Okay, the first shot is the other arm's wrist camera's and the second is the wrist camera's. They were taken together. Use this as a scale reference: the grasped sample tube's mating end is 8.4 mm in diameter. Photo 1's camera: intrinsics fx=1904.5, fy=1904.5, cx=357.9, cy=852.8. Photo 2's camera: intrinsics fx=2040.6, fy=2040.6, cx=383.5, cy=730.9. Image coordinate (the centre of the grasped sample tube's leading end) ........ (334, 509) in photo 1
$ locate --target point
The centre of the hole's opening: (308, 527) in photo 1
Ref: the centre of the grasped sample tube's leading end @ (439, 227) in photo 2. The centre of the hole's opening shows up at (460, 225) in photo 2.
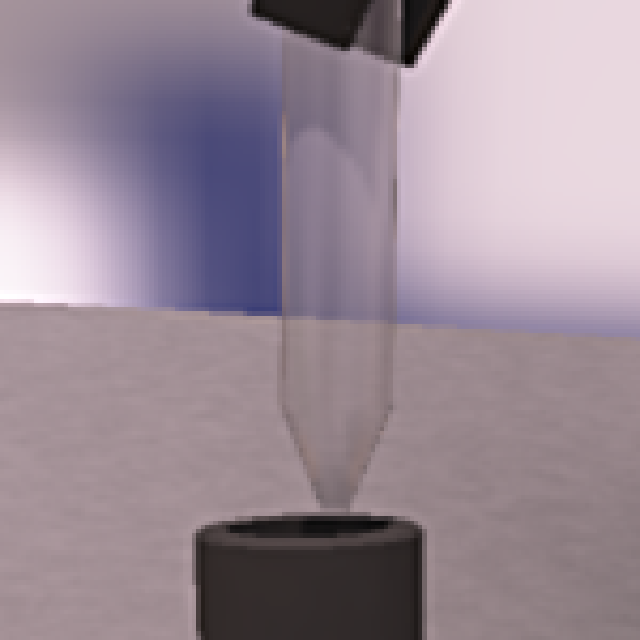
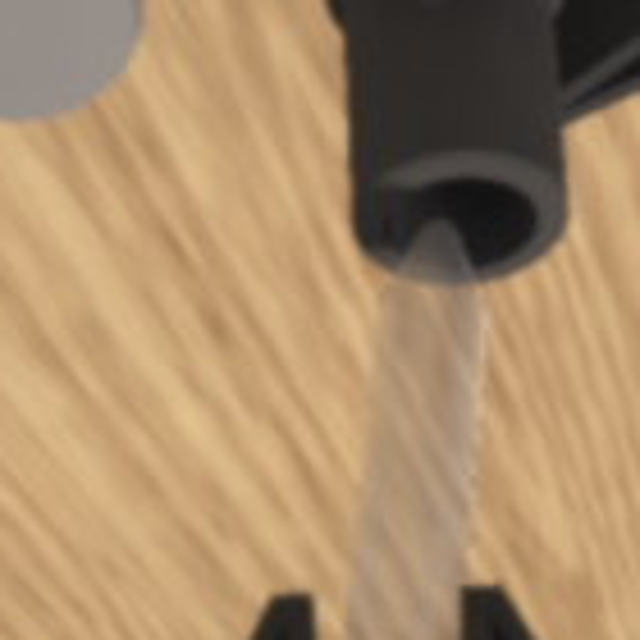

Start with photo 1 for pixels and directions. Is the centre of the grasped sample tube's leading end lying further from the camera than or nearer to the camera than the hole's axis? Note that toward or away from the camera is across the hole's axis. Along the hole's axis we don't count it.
further

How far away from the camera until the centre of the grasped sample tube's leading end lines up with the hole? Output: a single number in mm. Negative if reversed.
-1

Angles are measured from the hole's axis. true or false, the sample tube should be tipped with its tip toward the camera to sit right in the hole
false

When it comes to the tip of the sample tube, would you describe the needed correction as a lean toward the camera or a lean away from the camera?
Away

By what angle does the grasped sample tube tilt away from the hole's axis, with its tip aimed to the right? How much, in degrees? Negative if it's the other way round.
-2

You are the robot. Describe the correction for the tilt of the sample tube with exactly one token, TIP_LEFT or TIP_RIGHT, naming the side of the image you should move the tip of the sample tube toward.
TIP_RIGHT
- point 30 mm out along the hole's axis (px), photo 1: (296, 96)
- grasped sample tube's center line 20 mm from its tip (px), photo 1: (338, 232)
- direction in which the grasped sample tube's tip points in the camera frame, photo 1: [-0.02, 0.99, 0.17]
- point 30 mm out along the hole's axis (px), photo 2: (483, 568)
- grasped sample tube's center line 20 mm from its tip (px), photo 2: (419, 454)
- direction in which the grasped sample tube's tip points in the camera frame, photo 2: [0.08, -0.93, 0.36]
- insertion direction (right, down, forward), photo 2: [-0.04, -0.93, 0.37]
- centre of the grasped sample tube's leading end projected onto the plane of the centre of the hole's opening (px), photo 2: (438, 215)
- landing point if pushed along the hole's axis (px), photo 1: (335, 524)
